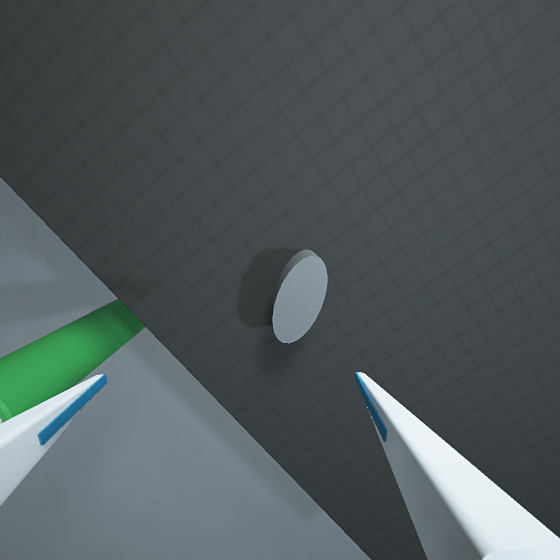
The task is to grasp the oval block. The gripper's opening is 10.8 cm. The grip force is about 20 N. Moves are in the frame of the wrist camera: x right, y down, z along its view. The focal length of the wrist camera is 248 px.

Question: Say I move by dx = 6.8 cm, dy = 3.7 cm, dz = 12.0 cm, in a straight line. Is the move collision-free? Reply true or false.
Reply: true

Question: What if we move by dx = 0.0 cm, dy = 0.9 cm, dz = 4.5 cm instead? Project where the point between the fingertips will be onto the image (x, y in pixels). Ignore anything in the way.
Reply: [245, 363]

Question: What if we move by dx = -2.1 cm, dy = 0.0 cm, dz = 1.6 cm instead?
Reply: [195, 364]
